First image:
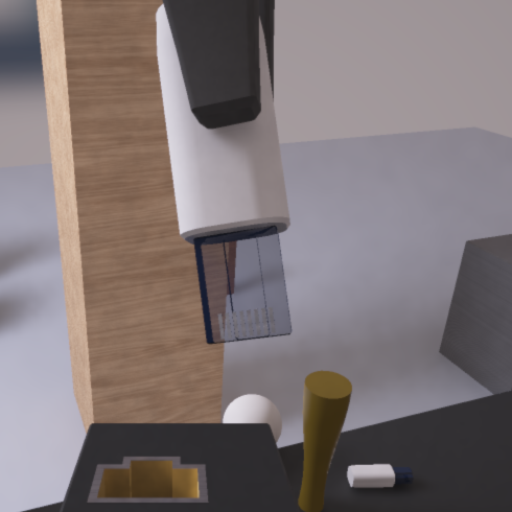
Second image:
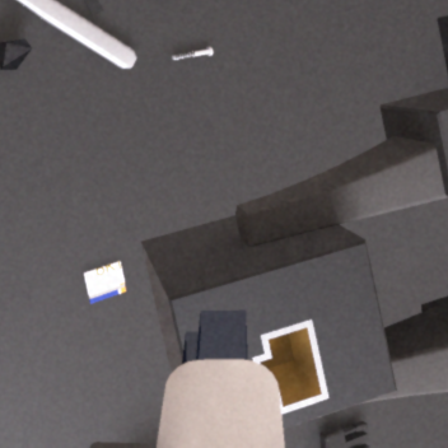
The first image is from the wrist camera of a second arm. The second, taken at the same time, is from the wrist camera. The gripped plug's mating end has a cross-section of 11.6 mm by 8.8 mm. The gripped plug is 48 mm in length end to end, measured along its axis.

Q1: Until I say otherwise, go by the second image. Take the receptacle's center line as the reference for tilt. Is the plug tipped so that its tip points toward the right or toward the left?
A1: Its tip points toward the right.

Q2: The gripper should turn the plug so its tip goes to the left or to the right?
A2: So the tip goes to the left.

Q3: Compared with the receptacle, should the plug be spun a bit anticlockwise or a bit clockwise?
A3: anticlockwise

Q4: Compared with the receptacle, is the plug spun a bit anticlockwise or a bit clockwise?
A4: clockwise

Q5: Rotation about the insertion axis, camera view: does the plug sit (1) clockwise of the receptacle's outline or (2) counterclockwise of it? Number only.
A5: 1

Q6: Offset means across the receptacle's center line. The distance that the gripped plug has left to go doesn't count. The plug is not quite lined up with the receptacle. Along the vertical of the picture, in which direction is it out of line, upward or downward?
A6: Upward

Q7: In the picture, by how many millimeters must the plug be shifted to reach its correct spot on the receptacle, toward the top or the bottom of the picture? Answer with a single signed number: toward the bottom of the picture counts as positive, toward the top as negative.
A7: +10.6 mm

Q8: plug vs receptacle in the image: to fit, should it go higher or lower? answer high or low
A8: low

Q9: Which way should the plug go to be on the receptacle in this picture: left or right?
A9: right

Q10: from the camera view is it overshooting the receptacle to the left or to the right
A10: to the left

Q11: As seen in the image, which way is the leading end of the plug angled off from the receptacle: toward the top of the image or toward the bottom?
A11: top

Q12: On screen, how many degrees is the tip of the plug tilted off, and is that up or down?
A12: 10°, up

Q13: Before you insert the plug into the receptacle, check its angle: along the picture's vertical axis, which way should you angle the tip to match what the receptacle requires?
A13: Down
